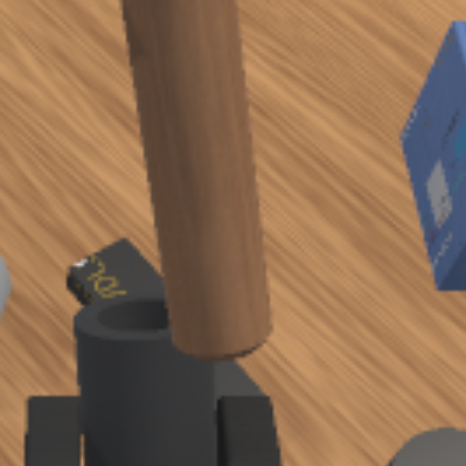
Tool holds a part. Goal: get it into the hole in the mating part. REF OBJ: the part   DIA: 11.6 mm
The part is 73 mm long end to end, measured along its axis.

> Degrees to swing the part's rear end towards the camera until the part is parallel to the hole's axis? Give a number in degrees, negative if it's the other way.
-3
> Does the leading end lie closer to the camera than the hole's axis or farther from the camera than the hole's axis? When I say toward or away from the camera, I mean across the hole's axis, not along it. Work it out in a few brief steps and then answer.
Leading end at (223, 345), hole at (143, 315)
Gap along the axis ≈ 0.6 mm
Pushed straight in, it lands at (223, 350)
Its miss has a component of 38.8 px closer to the camera
Scale that way ≈ 2.9 px/mm
Offset = 38.8 / 2.9 = 13.4 mm
Final answer: closer
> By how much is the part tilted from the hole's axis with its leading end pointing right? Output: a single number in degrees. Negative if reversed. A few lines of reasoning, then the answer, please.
Leading end at (223, 345)
30 mm back along its center line: (189, 86)
If it were straight, that would be at (219, 80)
The difference has a component of 30.2 px left
At about 9.6 px/mm, that's 30.2 / 9.6 = 3.1 mm
Its rear end leans asin(3.1 / 30) = 6° that way, so its leading end points right
Final answer: +6
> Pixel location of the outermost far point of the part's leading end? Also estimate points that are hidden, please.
(221, 331)
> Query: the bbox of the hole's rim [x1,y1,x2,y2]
[96, 299, 190, 331]
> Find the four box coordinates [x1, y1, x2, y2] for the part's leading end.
[187, 330, 260, 361]
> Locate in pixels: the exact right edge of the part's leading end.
(260, 340)
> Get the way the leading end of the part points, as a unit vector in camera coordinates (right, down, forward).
[0.18, 0.88, 0.44]
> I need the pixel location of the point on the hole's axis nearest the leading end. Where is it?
(143, 310)
